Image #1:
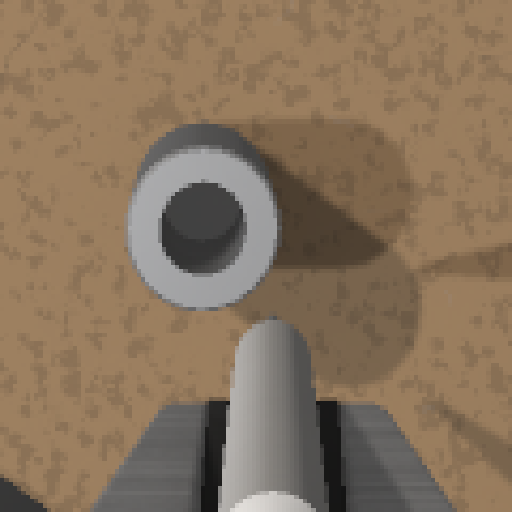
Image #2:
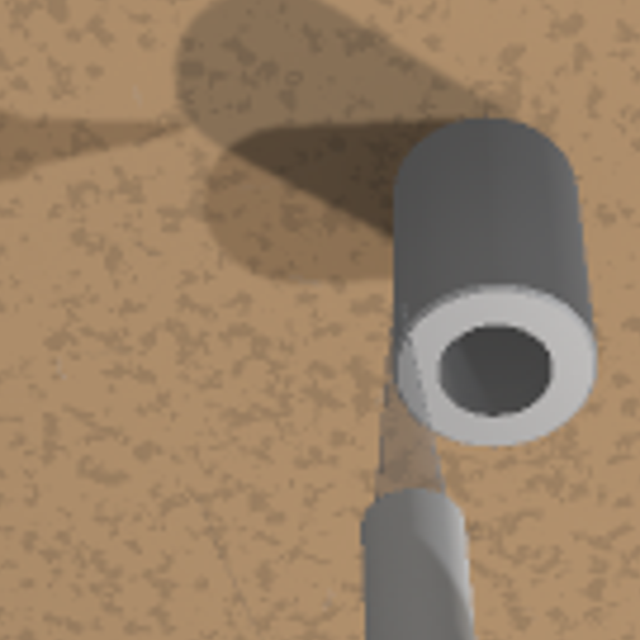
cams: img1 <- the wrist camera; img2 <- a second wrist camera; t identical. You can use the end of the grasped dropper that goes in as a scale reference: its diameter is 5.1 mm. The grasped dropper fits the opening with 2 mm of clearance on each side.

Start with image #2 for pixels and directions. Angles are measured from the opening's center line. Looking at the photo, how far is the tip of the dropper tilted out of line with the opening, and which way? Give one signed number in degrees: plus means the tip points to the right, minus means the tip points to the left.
-2.4°

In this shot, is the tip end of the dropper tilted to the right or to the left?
It's tilted to the left.

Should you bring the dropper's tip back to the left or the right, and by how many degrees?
The right, 2.4°

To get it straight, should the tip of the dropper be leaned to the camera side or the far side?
Lean it 2.2° to the far side.

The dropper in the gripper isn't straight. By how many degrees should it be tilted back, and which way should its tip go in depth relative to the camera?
2.2°, tip away from the camera

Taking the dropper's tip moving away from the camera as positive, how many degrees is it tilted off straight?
-2.2°

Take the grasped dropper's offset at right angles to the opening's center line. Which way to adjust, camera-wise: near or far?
Far.

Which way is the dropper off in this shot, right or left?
It's off to the left.

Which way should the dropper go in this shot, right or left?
It should go right.

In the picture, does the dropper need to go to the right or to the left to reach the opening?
It needs to go to the right.
